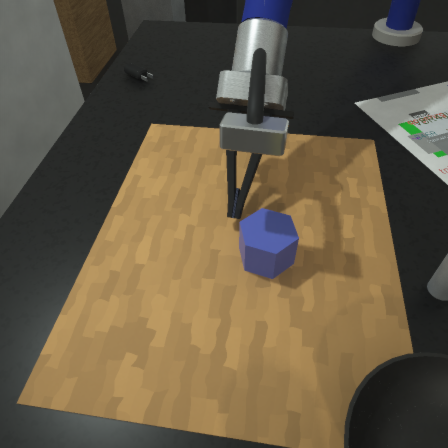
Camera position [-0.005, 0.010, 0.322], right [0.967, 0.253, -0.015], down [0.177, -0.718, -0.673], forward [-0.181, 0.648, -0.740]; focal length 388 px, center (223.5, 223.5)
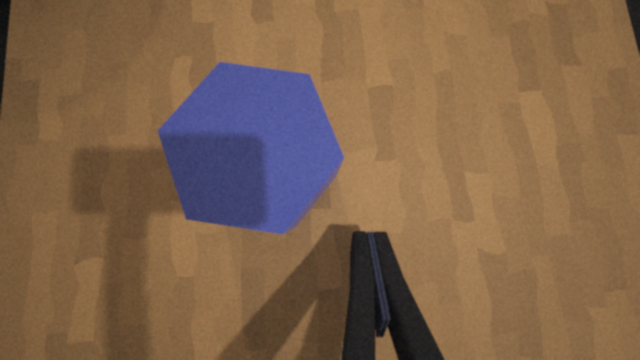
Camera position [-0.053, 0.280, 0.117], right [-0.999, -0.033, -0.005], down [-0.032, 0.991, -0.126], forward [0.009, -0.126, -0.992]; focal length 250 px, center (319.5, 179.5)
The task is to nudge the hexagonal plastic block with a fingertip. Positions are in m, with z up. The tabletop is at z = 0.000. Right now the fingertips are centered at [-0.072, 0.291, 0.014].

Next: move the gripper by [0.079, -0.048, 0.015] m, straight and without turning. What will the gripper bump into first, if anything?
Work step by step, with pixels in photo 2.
Path of the gripper's tip: [368, 242] to [165, 107]
Height above the table: 0.014 m to 0.028 m
After 0.021 m, a finger hits the hexagonal plastic block at [310, 203].
Answer: The hexagonal plastic block

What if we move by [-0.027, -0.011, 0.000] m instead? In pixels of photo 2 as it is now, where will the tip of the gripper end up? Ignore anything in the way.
[434, 217]

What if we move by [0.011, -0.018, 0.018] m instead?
[347, 192]

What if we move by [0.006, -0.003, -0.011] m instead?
[349, 231]

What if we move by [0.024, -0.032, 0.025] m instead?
[309, 146]
